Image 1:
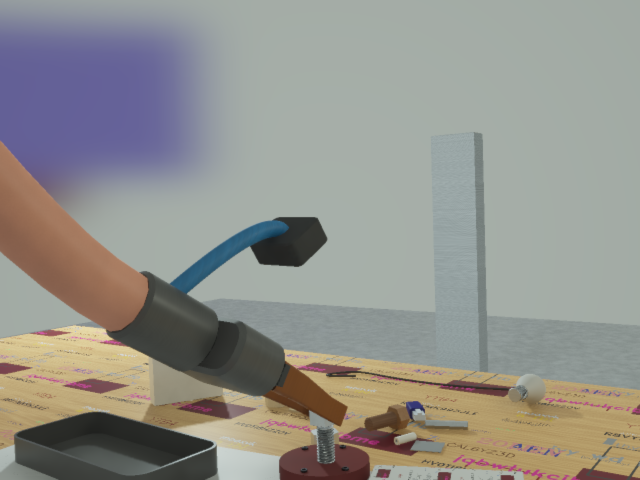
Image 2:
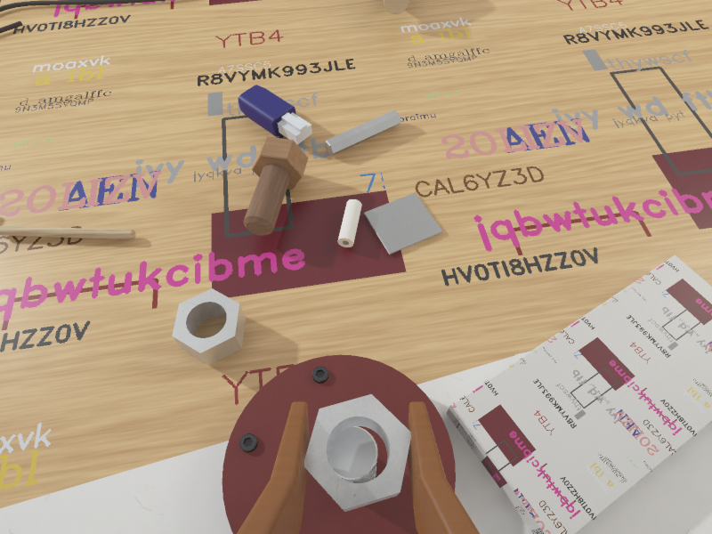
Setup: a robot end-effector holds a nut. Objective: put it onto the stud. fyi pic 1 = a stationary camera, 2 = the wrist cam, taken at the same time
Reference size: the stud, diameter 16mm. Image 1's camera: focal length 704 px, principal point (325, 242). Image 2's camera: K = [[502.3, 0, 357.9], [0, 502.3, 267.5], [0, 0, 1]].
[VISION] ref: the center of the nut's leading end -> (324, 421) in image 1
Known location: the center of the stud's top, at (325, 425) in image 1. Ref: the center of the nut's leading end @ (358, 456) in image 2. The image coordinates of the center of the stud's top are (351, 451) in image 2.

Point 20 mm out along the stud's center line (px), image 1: (324, 403)
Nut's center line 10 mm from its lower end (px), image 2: (358, 450)
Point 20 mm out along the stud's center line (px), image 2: (349, 435)
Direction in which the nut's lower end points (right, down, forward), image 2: [0.00, 0.47, 0.88]
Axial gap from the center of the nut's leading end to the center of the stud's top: 5 mm
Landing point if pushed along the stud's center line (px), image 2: (358, 459)
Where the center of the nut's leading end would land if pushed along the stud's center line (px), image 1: (324, 426)

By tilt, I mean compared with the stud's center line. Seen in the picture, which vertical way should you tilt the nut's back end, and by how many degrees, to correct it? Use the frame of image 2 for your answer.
Up, 4°

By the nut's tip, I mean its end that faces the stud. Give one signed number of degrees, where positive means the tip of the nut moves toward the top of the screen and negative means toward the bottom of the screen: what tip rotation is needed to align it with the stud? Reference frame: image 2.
-4

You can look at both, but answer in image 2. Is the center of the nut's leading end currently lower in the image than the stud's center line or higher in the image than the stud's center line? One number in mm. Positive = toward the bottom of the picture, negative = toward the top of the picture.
2

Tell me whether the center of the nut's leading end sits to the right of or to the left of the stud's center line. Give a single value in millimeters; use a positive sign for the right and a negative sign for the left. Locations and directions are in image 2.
2

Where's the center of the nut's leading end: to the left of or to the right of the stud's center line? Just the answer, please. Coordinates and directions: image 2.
Right

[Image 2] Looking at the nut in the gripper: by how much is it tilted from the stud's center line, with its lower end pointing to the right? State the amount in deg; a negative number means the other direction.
-1
